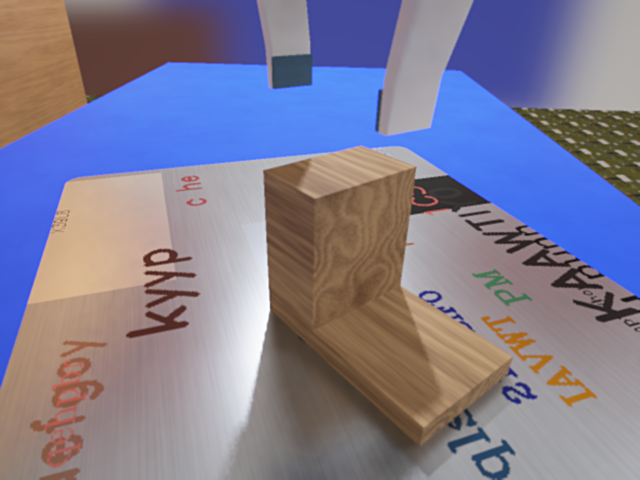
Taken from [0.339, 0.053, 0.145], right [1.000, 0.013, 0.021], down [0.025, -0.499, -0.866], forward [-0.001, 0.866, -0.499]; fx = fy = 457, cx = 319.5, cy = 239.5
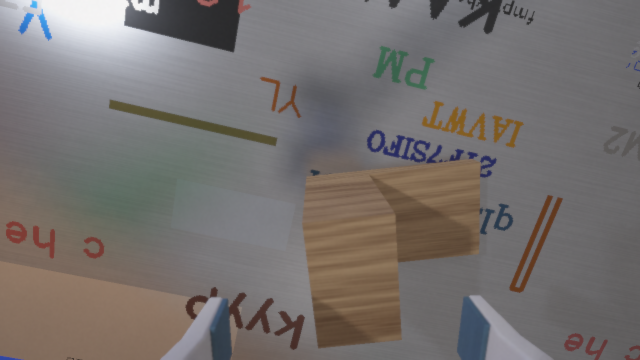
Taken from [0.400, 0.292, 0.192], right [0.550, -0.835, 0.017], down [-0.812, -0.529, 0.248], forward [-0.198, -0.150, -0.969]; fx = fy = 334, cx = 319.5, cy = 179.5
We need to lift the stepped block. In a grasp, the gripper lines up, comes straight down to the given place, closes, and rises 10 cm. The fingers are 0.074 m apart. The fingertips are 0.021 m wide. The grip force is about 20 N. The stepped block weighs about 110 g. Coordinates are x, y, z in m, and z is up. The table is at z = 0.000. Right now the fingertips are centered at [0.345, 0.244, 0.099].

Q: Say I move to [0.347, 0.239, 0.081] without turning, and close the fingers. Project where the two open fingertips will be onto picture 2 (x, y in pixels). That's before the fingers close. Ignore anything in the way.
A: [256, 296] and [453, 295]

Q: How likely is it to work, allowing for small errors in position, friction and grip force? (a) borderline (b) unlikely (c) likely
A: b

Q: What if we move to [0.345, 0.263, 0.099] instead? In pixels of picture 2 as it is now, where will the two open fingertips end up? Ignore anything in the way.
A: [177, 297] and [412, 295]

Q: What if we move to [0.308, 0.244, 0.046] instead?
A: [219, 308] and [368, 306]
